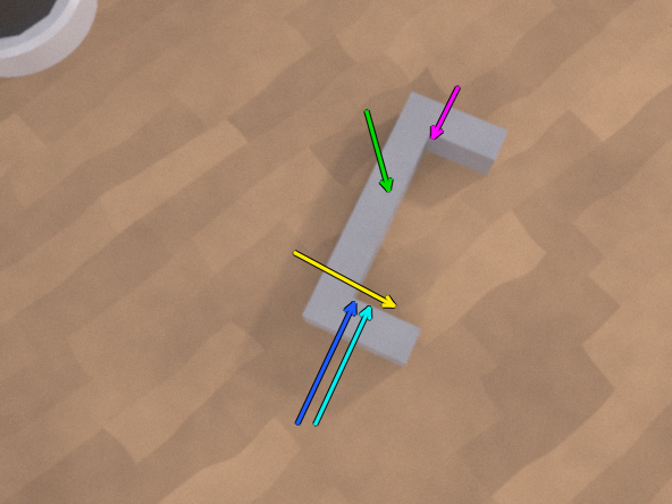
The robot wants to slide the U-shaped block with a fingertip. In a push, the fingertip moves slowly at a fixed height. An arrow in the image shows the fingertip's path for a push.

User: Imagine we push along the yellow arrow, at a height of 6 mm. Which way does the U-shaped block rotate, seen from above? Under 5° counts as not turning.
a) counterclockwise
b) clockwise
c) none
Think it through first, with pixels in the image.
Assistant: The push goes from (294, 252) to (393, 305).
In the image, it goes mostly right.
The center of mass is at (392, 219).
The push's line passes below the center of mass.
Pushing right, below the center of mass, turns it counterclockwise.
Answer: a
